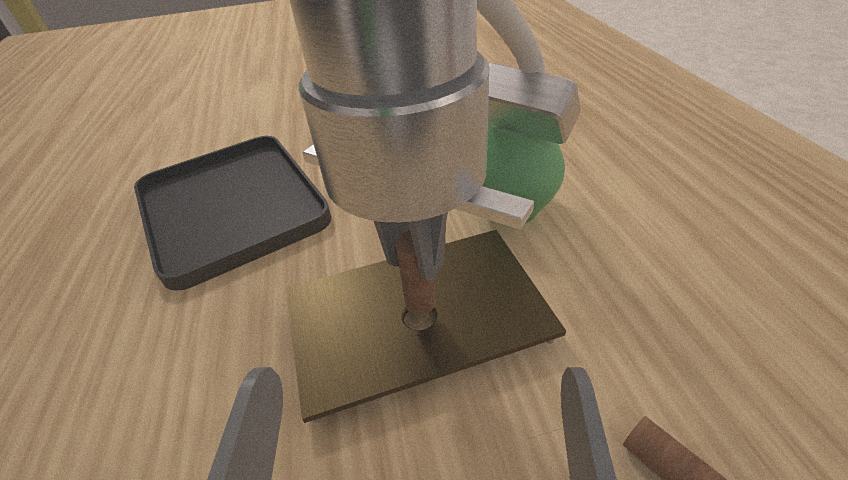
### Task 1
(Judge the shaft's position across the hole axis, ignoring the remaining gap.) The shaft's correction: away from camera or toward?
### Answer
Away from the camera.
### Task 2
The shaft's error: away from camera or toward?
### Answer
Toward the camera.
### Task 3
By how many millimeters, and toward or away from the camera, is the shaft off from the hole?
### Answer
1.2 mm toward the camera.
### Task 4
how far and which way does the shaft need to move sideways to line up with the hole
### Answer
1.5 mm left
